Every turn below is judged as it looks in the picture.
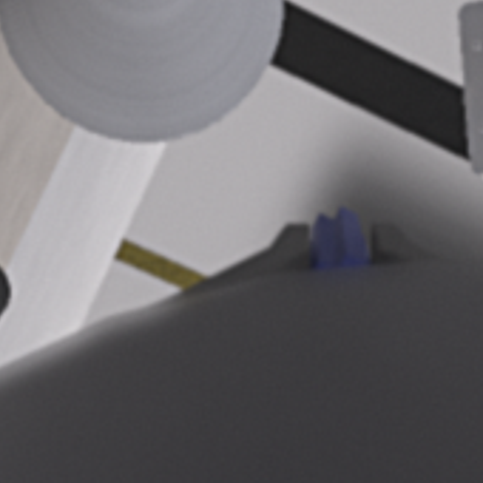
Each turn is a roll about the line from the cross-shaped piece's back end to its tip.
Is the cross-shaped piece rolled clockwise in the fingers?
yes
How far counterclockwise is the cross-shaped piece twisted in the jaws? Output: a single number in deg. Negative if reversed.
-27
